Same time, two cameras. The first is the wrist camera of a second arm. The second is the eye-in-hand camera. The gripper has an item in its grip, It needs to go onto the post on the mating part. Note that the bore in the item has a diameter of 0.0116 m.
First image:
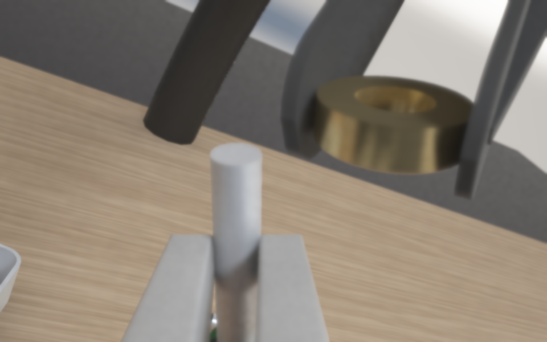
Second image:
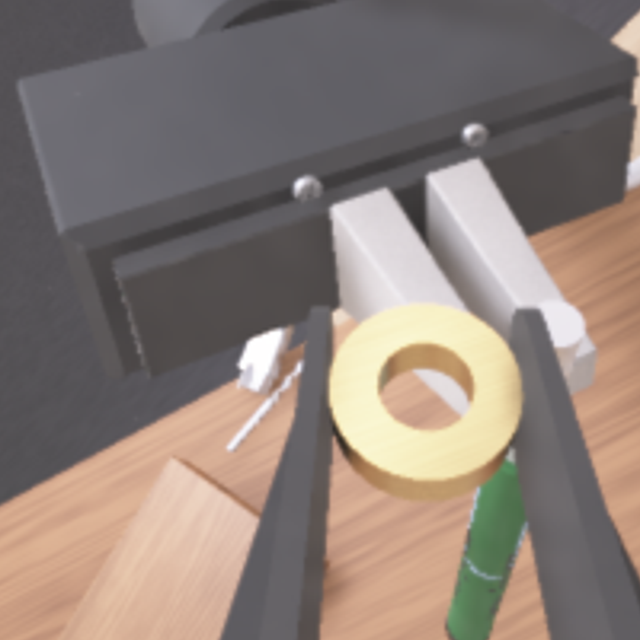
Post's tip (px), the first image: (236, 153)
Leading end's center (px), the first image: (388, 140)
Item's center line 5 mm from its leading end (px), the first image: (393, 109)
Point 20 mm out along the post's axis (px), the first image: (234, 10)
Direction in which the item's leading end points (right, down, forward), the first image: [-0.05, 0.89, 0.46]
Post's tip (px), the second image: (557, 323)
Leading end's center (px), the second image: (423, 411)
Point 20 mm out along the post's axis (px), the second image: (584, 228)
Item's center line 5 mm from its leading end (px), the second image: (425, 391)
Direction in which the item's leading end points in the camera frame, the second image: [0.00, 0.68, 0.73]
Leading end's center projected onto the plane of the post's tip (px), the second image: (423, 414)
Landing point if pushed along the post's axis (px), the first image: (388, 145)

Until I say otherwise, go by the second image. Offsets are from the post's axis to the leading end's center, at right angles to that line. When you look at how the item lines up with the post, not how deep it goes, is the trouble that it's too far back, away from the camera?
No

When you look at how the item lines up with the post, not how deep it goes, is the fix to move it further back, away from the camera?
Yes

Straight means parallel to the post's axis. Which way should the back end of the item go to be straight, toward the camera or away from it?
Away from the camera, by 2°.

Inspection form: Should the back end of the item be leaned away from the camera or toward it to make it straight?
The back end should be leaned 2° away from the camera.

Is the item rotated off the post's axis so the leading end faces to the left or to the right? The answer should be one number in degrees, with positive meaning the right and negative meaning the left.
0
